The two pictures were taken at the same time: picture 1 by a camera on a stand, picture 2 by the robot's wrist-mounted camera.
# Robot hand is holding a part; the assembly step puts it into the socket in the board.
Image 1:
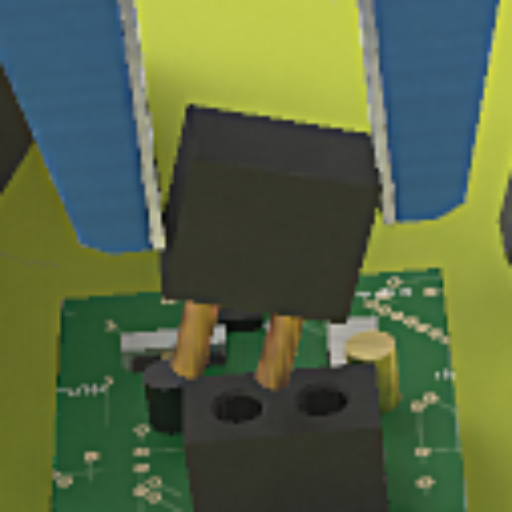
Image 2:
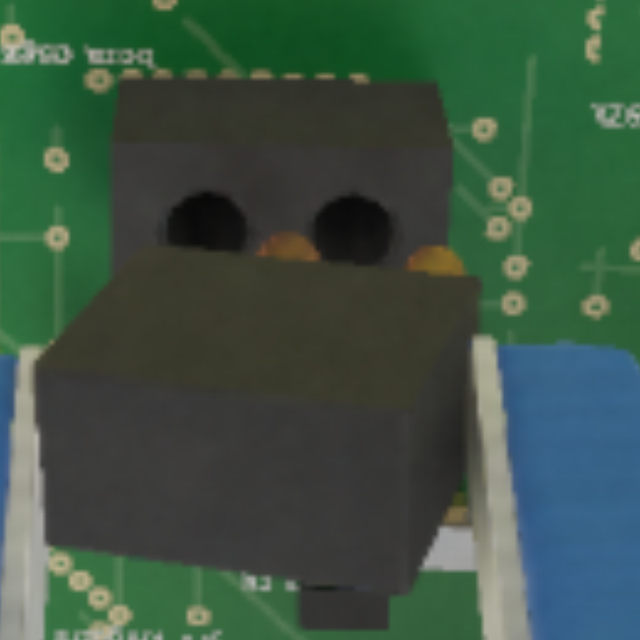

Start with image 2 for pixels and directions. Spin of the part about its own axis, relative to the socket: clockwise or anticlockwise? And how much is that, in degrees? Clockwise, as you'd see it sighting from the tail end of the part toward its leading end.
2.6° anticlockwise
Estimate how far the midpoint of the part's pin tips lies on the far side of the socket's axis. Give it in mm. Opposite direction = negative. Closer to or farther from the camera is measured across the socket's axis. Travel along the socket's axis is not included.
0.6
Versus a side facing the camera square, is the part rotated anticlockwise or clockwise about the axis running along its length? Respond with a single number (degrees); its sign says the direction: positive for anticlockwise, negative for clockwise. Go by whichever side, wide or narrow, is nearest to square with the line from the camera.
31.0
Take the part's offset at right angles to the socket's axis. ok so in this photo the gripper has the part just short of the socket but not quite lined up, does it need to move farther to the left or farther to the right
farther to the left
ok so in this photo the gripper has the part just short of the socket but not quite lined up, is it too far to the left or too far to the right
too far to the right
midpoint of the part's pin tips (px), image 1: (230, 373)
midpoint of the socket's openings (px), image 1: (280, 402)
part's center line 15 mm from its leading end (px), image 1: (262, 240)
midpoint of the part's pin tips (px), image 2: (362, 266)
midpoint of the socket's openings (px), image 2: (279, 235)
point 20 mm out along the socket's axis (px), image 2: (287, 402)
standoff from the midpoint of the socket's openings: 3.7 mm
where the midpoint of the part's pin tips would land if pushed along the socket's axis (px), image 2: (359, 238)
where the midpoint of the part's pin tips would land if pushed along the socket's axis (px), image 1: (234, 405)
